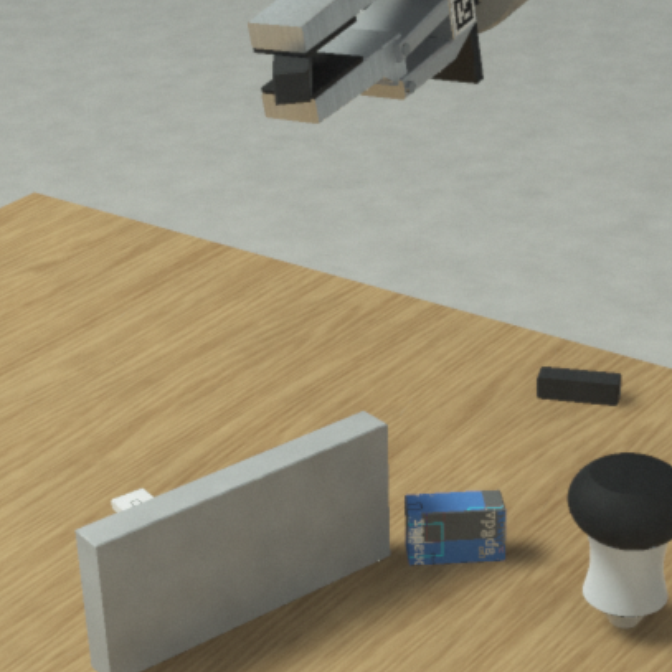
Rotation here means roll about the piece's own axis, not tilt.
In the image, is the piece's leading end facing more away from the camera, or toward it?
toward
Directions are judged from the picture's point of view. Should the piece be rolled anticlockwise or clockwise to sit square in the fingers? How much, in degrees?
anticlockwise, 4.5°
